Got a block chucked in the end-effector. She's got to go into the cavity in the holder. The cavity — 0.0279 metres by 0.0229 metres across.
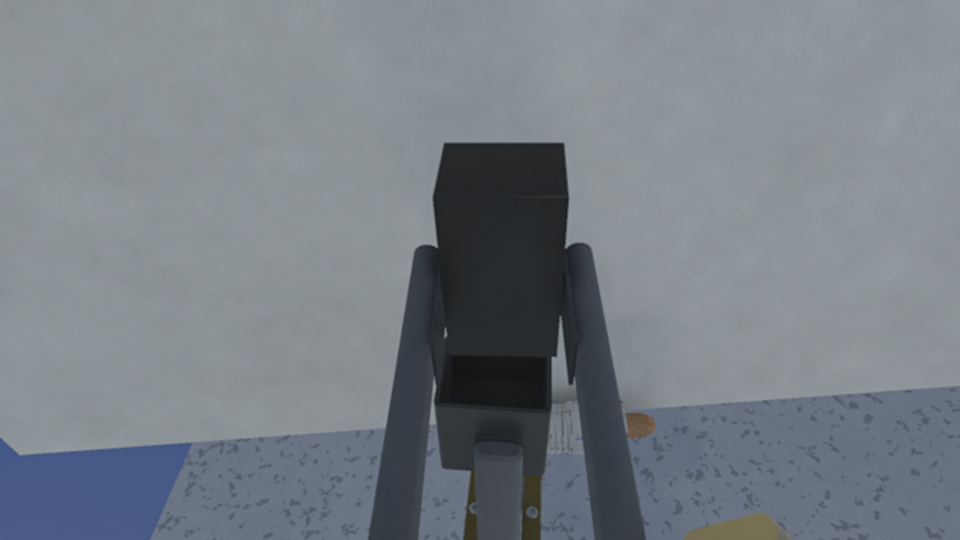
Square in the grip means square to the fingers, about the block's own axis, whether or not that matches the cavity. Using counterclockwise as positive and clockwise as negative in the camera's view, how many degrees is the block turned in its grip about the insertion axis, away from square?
-2°

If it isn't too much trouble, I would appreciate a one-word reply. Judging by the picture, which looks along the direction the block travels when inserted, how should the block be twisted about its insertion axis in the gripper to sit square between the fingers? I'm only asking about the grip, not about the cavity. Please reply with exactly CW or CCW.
CCW

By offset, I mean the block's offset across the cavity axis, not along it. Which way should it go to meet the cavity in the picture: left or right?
Left

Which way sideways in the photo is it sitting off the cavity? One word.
right

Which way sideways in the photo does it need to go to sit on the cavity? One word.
left

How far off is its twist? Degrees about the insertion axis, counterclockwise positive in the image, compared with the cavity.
+2

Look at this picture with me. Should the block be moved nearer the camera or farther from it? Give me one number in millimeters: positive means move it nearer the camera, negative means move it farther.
-5.2 mm

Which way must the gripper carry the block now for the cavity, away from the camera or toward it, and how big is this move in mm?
Away from the camera, 5.2 mm.
